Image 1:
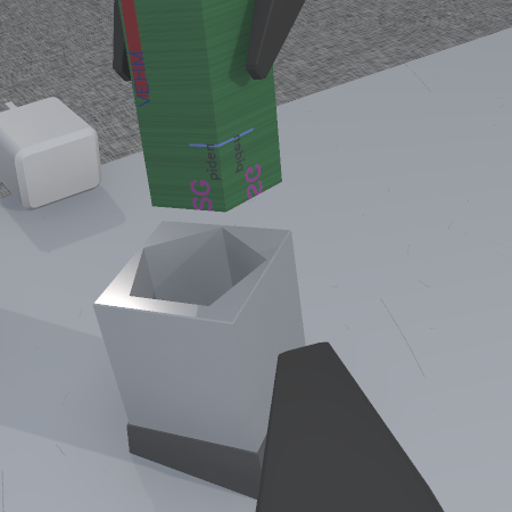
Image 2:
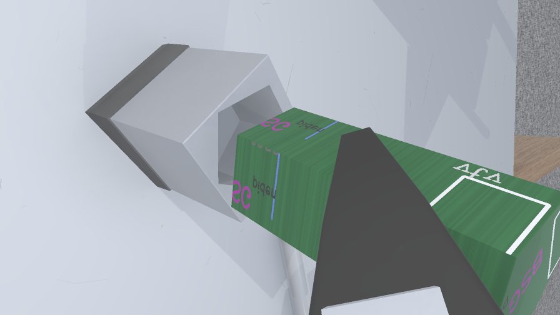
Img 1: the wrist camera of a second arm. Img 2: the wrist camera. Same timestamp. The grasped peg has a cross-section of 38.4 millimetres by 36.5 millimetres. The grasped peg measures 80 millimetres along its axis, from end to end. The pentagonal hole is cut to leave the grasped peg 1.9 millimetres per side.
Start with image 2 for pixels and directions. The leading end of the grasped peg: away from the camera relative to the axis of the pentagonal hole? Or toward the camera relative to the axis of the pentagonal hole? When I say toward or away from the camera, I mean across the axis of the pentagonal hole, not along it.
Toward
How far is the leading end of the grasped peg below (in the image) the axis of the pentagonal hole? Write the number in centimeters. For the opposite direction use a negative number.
0.61
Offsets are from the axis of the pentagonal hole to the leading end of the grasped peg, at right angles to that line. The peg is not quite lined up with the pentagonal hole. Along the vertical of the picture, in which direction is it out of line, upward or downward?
Downward
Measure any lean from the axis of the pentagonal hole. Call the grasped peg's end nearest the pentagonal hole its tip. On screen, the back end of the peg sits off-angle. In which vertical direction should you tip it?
Up
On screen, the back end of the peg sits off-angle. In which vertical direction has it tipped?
Down
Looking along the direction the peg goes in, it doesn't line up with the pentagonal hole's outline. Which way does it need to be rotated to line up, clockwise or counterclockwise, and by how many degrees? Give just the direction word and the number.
counterclockwise 2
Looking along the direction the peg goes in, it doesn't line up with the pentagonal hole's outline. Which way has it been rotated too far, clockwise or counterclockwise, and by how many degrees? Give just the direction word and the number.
clockwise 2
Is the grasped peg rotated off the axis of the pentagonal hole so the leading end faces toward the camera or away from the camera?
Away
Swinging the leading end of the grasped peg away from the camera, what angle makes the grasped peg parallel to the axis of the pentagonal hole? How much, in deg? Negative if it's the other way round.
-3
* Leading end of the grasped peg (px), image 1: (213, 186)
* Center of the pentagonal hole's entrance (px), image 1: (193, 265)
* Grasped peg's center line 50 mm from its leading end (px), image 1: (191, 12)
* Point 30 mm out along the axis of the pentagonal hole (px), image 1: (175, 179)
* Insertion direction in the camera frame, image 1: [0.22, 0.79, 0.57]
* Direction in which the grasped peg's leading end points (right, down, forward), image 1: [0.17, 0.86, 0.49]
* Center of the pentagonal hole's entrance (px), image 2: (255, 141)
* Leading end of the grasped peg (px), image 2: (273, 164)
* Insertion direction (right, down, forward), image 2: [-0.73, -0.22, 0.65]
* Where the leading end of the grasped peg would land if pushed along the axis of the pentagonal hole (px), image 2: (230, 150)
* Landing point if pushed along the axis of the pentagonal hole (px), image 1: (224, 248)
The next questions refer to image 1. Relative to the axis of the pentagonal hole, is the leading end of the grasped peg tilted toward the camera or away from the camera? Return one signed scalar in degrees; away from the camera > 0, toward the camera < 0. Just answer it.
-6
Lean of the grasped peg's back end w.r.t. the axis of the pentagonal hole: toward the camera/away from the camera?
Away
